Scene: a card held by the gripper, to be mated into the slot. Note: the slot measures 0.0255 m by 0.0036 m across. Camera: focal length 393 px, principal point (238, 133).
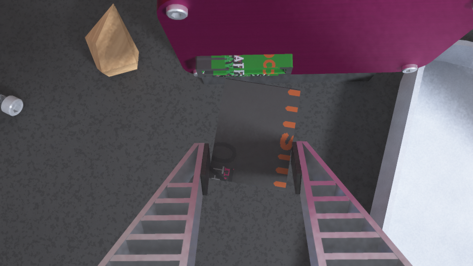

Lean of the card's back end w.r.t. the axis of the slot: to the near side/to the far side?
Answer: far side
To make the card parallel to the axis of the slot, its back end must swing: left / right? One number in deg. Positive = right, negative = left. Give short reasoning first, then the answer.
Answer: Leading end at (262, 84)
30 mm back along its center line: (247, 178)
If it were straight, that would be at (265, 179)
The difference has a component of 17.6 px left
At about 3.25 px/mm, that's 17.6 / 3.25 = 5.4 mm
Its back end leans asin(5.4 / 30) = 10° that way, so its leading end points right
Answer: 10
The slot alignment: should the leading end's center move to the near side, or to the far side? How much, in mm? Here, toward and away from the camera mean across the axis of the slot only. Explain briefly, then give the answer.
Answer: Leading end at (262, 84), slot at (244, 72)
Gap along the axis ≈ 3.3 mm
Pushed straight in, it lands at (262, 74)
Its miss has a component of 2.7 px to the far side
Scale that way ≈ 1.03 px/mm
Offset = 2.7 / 1.03 = 2.6 mm
Answer: 2.6 mm to the near side
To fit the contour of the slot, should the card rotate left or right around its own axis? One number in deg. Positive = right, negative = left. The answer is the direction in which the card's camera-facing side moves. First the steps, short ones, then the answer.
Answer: Across its leading end, its midline runs from (225, 78) to (300, 90)
Matched to the slot, that would run from (225, 78) to (300, 90)
So it's rolled about 0°
Answer: 0
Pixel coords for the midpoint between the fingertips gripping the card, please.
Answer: (250, 152)
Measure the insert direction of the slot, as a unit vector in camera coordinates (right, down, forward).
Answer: [-0.01, -0.98, 0.18]
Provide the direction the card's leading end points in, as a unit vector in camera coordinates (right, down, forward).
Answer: [0.17, -0.98, 0.10]
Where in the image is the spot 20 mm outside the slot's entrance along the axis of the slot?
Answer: (245, 135)
